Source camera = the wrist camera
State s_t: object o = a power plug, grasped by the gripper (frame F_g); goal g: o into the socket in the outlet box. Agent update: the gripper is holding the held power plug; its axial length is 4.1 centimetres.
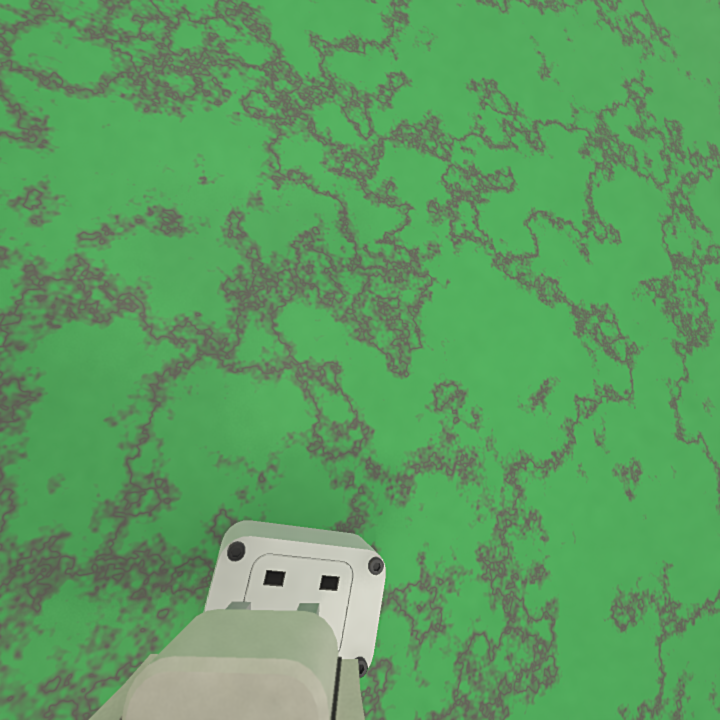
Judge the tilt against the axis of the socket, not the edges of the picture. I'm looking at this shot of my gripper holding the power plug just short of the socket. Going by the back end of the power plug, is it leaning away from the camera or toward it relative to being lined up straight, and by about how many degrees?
Toward the camera, 8°

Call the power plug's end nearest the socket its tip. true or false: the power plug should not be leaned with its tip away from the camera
true

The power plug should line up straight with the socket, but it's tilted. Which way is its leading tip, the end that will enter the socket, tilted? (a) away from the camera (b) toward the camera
a

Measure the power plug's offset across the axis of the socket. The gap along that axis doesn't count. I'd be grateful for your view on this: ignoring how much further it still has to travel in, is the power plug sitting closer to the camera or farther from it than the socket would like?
closer

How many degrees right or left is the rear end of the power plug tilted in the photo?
19° left.

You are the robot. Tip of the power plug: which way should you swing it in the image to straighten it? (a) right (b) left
b

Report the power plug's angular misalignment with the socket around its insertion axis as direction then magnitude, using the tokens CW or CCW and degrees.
CCW 11

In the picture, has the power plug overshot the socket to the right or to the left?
It has overshot to the left.
